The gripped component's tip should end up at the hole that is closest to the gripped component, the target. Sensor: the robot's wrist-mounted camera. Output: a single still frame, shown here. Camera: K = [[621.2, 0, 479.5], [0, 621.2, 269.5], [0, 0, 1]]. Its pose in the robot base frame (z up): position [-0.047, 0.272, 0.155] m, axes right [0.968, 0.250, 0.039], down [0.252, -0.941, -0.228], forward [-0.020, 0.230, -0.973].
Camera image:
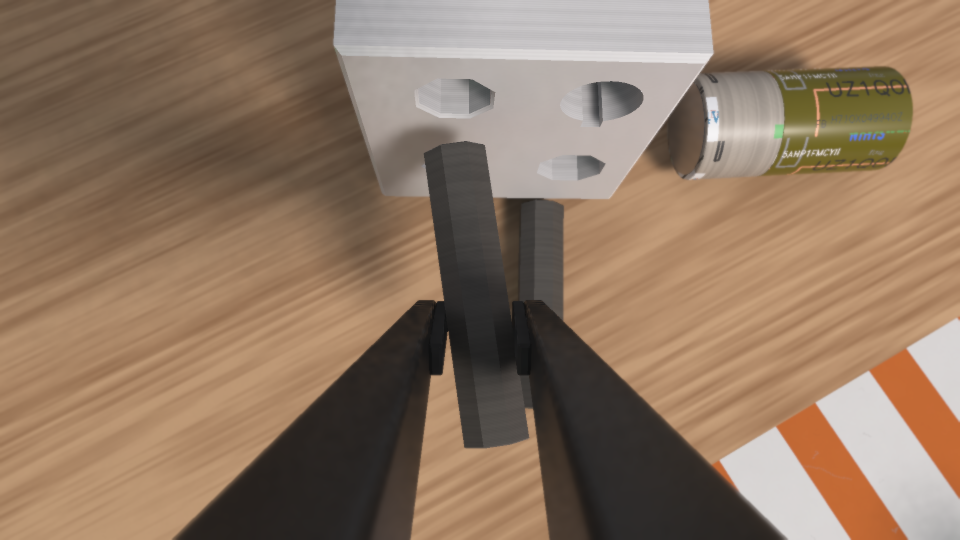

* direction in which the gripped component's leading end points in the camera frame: [-0.14, -0.98, 0.13]
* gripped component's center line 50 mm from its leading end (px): (496, 440)

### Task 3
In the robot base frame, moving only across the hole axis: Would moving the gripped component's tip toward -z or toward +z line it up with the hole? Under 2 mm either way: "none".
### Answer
+z

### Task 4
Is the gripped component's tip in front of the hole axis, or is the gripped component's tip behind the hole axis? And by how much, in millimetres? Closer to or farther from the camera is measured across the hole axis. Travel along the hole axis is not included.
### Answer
behind, 5.7 mm

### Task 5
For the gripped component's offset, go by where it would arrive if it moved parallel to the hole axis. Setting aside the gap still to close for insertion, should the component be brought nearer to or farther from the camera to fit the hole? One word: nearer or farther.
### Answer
nearer

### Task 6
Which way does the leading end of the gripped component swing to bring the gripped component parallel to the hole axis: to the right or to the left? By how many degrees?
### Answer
right, 9 degrees

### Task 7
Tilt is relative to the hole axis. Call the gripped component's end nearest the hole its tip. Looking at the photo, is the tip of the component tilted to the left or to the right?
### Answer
To the left.

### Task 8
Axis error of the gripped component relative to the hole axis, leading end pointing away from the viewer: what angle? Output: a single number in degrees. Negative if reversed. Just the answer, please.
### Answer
-5

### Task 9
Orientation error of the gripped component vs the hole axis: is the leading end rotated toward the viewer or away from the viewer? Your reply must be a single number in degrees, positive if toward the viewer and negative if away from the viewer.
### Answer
5
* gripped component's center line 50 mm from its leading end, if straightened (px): (451, 447)

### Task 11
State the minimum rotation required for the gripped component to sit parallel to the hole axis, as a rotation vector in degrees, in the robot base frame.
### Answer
[-5, -1, -9]
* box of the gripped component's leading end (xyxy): [423, 141, 484, 162]

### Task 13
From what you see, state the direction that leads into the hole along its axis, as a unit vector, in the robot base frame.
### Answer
[-0.25, 0.97, 0.00]
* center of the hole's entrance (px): (454, 99)
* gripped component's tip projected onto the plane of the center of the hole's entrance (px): (455, 115)
